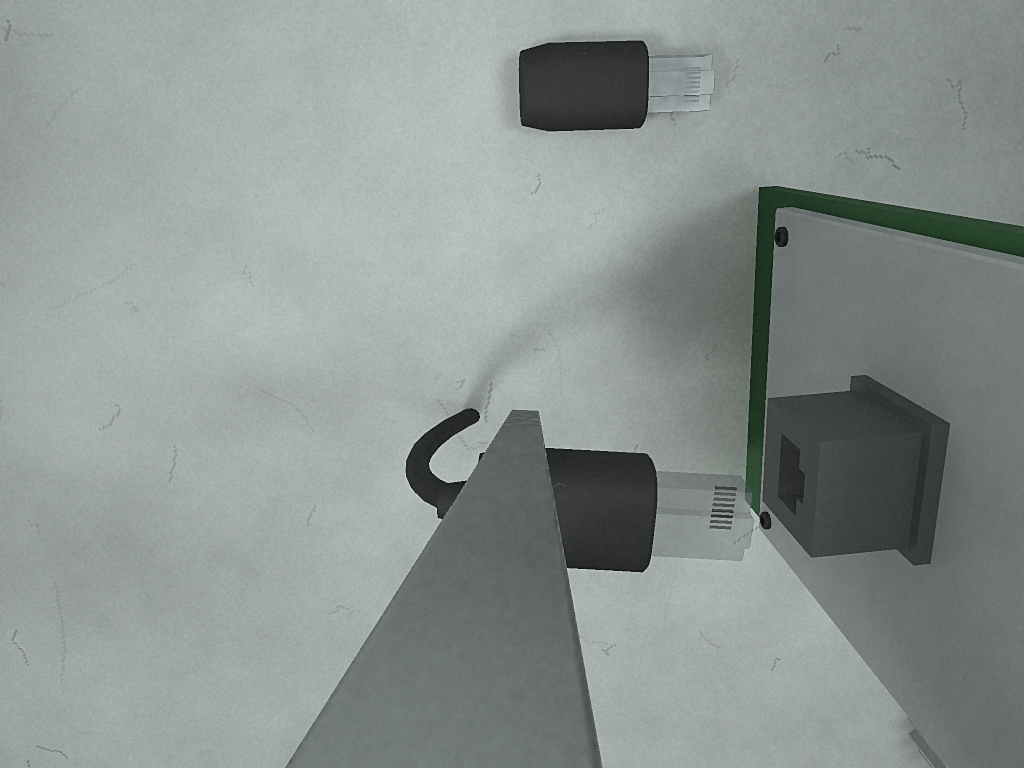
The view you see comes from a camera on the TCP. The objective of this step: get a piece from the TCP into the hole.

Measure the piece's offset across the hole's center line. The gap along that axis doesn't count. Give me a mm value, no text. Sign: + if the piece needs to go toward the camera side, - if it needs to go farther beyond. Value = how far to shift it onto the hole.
-6
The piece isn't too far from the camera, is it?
No, it isn't.
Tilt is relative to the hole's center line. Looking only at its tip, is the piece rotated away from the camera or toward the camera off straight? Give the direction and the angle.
Toward the camera, 2°
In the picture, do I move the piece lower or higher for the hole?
Move it higher in the picture.
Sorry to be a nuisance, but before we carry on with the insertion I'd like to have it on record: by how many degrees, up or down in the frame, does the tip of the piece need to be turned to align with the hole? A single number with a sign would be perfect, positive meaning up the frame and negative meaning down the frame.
+9°
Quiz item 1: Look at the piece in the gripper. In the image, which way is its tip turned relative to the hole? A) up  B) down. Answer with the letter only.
B
